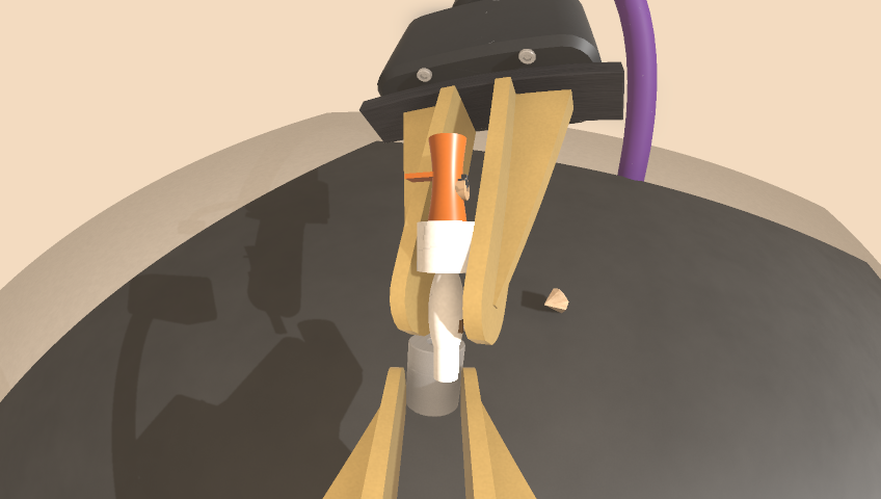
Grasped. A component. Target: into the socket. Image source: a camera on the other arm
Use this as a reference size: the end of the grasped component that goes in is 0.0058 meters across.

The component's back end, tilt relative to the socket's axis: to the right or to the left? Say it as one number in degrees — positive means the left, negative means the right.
4
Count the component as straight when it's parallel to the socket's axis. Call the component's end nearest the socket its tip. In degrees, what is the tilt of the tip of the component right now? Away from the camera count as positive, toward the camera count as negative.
-5°
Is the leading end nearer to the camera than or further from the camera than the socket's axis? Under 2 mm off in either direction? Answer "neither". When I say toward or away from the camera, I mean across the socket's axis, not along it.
nearer
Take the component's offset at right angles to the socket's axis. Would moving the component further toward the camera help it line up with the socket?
No
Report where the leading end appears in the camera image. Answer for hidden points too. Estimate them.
(445, 377)
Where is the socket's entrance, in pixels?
(437, 341)
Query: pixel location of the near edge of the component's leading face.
(445, 382)
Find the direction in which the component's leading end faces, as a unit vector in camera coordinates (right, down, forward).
[-0.01, 1.00, 0.02]
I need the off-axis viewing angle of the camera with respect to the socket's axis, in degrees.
68
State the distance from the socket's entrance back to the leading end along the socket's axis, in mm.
3.2
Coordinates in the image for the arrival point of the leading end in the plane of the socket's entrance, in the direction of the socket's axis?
(444, 389)
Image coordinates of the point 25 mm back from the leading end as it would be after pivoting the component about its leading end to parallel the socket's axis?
(455, 273)
